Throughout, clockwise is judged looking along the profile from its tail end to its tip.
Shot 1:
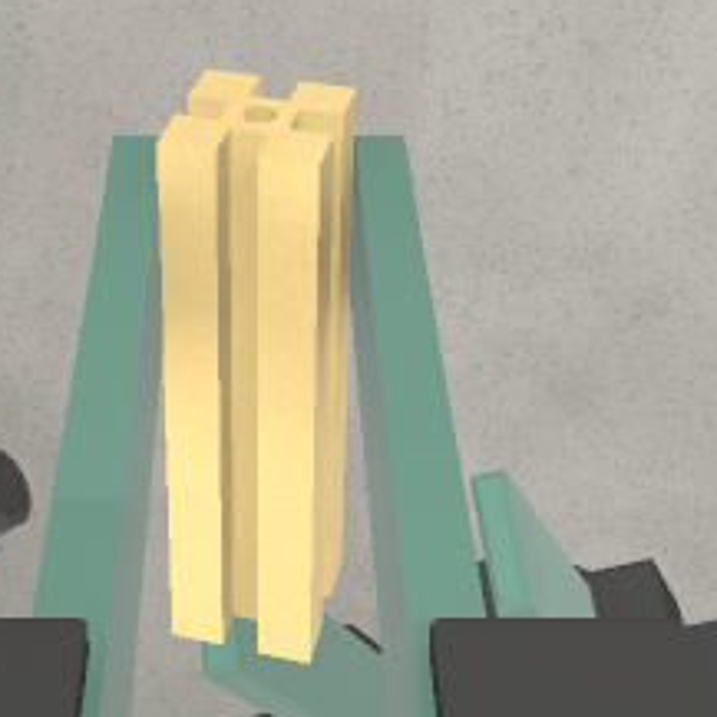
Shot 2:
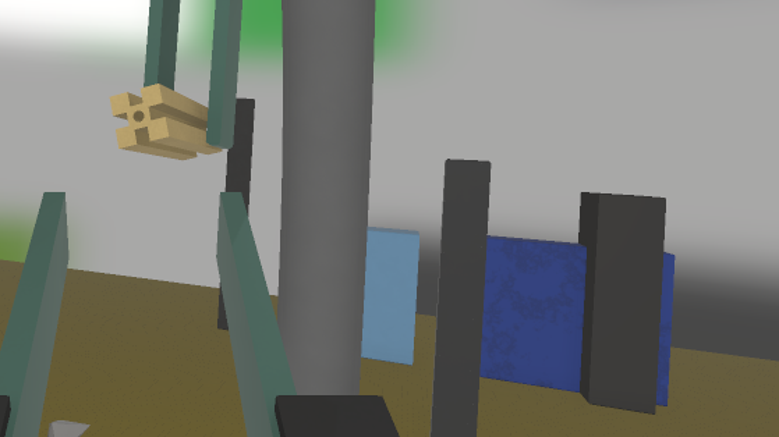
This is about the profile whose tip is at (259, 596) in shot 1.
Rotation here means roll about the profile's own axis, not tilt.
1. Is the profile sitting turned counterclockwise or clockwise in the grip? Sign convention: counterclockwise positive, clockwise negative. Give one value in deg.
-16
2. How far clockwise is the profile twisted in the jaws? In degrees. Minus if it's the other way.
16
